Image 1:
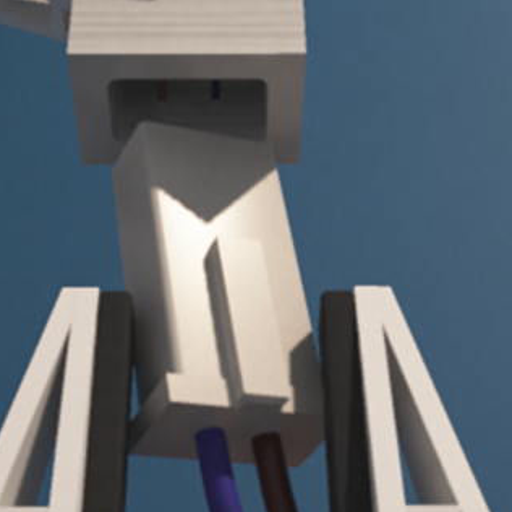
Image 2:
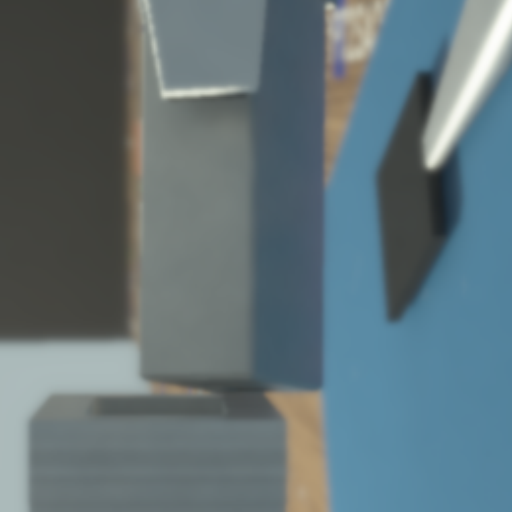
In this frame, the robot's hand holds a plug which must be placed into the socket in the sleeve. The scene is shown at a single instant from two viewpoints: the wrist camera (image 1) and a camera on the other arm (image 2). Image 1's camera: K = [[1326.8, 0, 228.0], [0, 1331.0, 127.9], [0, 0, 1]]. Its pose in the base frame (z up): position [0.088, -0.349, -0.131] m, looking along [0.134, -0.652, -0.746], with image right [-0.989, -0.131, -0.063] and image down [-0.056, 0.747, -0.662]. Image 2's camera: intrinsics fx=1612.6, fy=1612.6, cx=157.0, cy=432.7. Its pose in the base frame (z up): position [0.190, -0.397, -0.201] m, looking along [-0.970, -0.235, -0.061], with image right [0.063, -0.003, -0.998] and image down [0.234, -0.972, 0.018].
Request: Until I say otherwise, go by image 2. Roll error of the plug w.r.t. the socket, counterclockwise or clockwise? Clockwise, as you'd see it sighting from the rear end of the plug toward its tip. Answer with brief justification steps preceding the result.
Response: Across its tip, its midline runs from (178, 388) to (292, 385)
Matched to the socket, that would run from (173, 386) to (295, 387)
So it's rolled about 25° clockwise
Final answer: clockwise
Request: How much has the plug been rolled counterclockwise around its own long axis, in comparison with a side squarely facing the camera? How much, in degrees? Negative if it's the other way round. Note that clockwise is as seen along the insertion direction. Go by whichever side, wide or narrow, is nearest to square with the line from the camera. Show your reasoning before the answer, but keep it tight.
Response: Across its tip, its midline runs from (178, 388) to (292, 385)
Square to the camera, that would run from (173, 386) to (296, 387)
So it's rolled about 22° clockwise
Final answer: -22
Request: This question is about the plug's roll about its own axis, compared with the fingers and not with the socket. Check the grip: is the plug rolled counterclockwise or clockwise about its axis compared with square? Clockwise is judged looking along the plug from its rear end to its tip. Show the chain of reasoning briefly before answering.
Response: Across its tip, its midline runs from (178, 388) to (292, 385)
Square in the fingers, that would run from (173, 386) to (295, 387)
So it's rolled about 25° clockwise
Final answer: clockwise
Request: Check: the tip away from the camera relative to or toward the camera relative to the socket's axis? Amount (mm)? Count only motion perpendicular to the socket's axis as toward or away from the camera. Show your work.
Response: Image 2: tip at (234, 386), socket at (157, 405)
Image 1: tip at (191, 156), socket at (188, 111)
Let g be the gap along the axis, d the offset away from image 2's camera, and s the offset to the right in image 2
s ≈ 4.2 mm
In image 2 it looks 1.0 mm out along the axis: 1.0 g + 0.08 d = 1.0
In image 1 it looks 0.3 mm across the axis (right is positive): 1.0 d + 0.01 s = 0.3
Solving: g = 1.0 mm, d = 0.3 mm
Final answer: away, 0.3 mm
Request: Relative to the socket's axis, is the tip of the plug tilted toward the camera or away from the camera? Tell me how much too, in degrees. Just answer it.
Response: toward, 8 degrees
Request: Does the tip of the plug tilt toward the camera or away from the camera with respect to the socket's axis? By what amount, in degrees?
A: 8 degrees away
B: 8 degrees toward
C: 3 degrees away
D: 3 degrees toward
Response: B
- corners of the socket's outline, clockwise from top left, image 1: (106, 79), (268, 78), (266, 142), (112, 143)
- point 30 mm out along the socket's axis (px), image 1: (181, 474)
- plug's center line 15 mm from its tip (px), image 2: (236, 114)
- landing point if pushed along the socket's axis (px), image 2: (234, 405)
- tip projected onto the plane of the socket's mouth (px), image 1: (191, 147)
